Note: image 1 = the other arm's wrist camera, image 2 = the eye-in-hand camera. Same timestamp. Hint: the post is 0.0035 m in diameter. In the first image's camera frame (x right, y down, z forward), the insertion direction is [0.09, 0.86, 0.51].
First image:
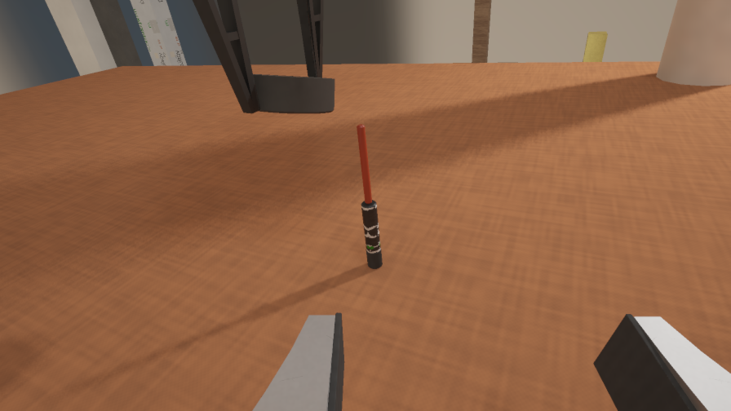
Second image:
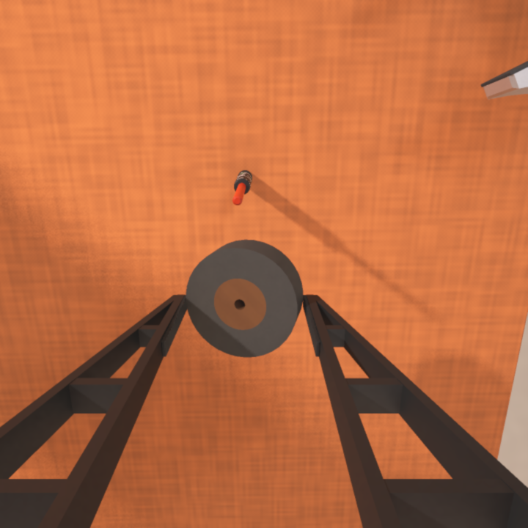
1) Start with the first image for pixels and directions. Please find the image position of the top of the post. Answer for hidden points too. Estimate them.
(360, 124)

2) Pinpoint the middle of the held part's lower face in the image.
(289, 109)

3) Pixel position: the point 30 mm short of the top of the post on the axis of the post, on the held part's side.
(352, 49)

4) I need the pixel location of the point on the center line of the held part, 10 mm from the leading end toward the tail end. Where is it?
(289, 85)

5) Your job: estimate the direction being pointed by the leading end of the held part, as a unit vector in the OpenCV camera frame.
[-0.05, 0.94, 0.33]

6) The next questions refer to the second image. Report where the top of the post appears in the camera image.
(237, 201)

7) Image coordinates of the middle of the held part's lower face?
(250, 291)

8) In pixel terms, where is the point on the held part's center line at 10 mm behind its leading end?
(243, 300)

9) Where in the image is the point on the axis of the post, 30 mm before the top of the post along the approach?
(231, 218)

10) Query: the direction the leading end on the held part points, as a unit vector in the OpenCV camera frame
[0.25, -0.26, 0.93]

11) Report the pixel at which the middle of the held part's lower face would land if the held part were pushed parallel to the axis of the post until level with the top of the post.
(251, 284)

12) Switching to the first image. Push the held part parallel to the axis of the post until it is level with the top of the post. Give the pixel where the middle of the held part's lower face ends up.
(292, 123)

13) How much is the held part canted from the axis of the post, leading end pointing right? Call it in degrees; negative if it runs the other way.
-10

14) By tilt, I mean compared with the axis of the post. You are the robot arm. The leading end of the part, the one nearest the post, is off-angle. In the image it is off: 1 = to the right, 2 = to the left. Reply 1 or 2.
2

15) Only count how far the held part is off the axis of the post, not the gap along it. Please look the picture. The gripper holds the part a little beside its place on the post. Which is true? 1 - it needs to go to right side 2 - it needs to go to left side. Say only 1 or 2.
1

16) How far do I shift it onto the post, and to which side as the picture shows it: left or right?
29.2 mm to the right

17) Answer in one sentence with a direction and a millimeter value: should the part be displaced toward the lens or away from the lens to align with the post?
It should be displaced 14.4 mm toward the lens.

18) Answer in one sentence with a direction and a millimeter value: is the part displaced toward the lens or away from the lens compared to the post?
It is displaced 14.4 mm away from the lens.

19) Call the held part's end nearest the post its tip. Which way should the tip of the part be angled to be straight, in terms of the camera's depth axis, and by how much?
Away from the camera, 10°

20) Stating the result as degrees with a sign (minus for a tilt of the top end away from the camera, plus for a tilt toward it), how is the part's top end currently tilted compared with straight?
-10°

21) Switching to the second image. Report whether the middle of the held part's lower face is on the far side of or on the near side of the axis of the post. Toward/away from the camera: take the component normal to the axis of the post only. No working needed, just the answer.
Far side

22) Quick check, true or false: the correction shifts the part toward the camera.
True
